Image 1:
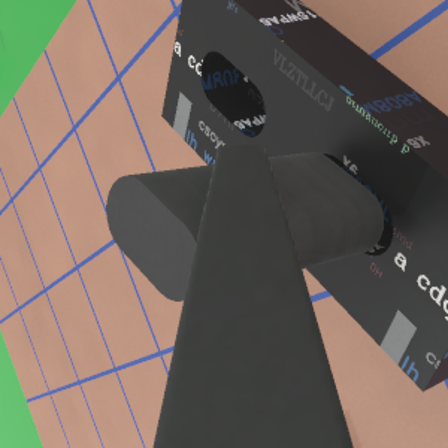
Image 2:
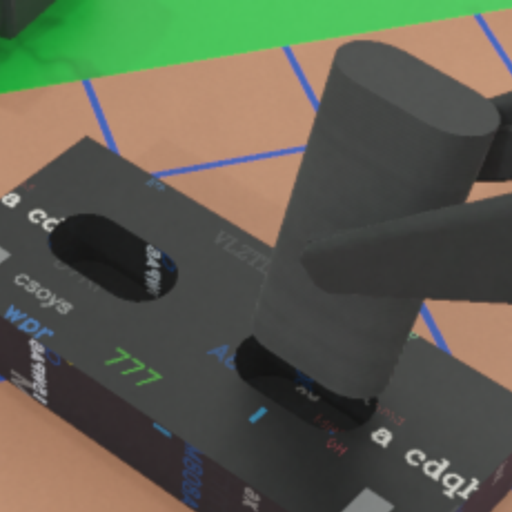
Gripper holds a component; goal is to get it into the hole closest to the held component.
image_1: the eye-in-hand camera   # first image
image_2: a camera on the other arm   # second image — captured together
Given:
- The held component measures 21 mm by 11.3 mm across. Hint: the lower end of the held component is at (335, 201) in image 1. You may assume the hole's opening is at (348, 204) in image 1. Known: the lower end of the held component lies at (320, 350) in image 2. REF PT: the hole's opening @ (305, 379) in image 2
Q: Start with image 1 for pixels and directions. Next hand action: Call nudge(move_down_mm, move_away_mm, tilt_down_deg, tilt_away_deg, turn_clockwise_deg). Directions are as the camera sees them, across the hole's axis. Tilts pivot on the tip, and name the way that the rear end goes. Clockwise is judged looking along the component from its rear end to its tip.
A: nudge(1.1, 1.9, 5, 11, 2)
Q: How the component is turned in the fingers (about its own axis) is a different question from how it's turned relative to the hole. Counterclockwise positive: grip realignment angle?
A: +8°
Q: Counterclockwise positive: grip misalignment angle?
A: -8°
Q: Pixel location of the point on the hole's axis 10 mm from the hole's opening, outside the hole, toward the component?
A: (304, 219)
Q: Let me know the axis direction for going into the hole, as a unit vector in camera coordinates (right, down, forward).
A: [0.80, -0.26, 0.54]
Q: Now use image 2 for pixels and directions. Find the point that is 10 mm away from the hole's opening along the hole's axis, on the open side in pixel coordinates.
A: (313, 327)
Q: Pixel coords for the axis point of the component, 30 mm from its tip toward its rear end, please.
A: (390, 159)
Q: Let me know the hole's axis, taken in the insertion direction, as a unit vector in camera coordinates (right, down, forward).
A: [-0.01, 0.55, 0.84]
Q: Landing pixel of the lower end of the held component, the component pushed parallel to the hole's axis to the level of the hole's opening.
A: (316, 371)
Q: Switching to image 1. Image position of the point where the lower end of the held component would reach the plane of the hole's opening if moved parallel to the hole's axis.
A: (353, 195)
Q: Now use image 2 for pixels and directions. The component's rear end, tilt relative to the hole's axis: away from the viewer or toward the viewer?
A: away
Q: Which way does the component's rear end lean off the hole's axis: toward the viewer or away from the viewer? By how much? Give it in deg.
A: away, 8°
